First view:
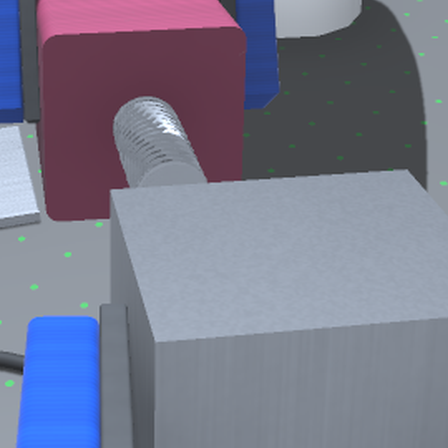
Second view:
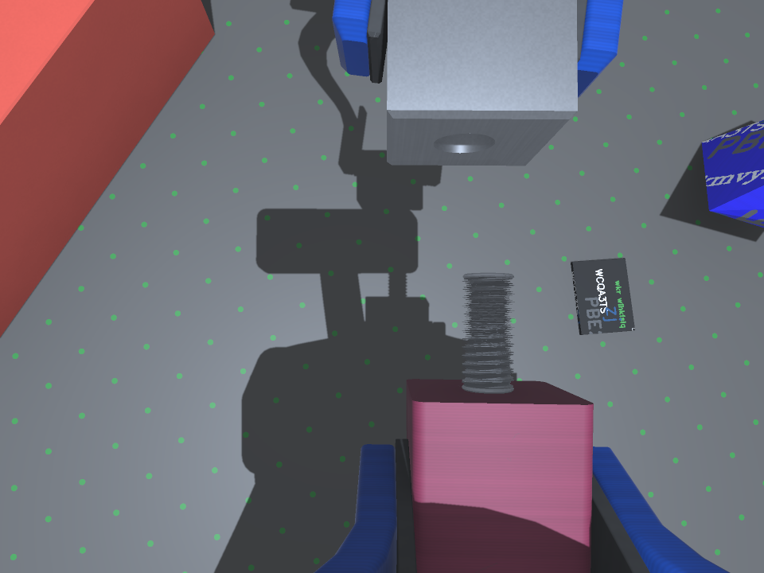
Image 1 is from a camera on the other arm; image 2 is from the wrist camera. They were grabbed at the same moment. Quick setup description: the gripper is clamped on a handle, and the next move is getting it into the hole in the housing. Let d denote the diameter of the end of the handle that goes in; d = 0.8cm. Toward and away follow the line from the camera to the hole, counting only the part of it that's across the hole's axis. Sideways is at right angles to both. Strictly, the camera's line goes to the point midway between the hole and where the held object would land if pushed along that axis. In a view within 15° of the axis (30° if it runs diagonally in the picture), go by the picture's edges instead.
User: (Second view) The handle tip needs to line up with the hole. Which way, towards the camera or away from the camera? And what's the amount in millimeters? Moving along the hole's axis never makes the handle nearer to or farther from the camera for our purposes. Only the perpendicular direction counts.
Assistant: towards, 2 mm
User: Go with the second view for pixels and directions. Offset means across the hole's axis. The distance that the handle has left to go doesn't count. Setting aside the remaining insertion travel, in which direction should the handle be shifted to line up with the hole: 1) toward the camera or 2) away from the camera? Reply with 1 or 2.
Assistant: 1
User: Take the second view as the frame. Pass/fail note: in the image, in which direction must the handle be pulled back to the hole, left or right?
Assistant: Left
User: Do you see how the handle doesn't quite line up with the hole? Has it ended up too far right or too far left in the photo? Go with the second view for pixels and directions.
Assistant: It's ended up too far right.
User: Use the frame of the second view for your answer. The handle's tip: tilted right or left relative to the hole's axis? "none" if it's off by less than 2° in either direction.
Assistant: none
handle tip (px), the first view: [172, 196]
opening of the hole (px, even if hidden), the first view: [262, 292]
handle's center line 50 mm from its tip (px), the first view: [108, 33]
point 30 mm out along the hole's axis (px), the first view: [189, 142]
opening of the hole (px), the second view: [464, 143]
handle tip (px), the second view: [488, 274]
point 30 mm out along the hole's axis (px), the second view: [463, 340]
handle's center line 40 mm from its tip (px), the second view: [486, 541]
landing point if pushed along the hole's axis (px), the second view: [488, 146]
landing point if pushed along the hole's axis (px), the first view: [217, 307]
